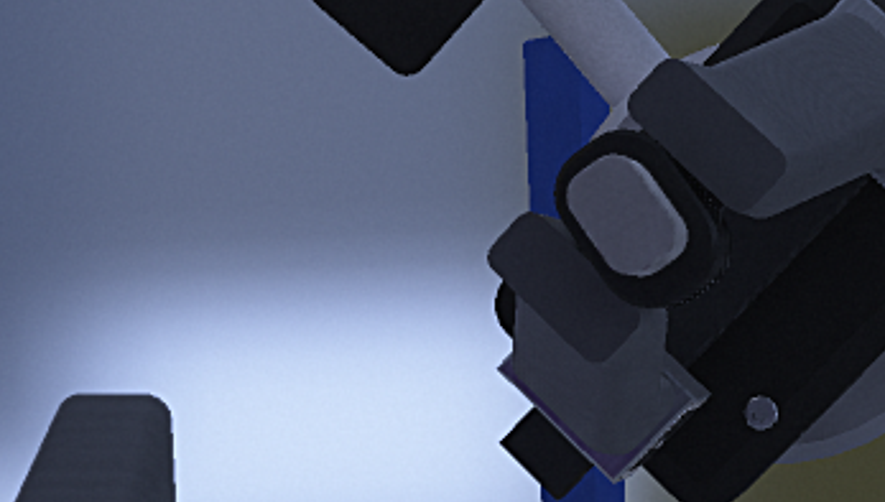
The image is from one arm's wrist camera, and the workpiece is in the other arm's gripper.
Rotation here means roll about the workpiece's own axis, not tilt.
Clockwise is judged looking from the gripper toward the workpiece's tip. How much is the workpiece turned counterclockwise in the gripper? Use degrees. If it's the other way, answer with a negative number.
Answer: 11
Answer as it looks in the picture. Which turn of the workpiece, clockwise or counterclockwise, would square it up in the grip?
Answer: Counterclockwise
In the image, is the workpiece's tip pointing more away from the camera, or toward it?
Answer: Toward
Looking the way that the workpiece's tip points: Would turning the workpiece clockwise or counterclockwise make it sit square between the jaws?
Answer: Clockwise
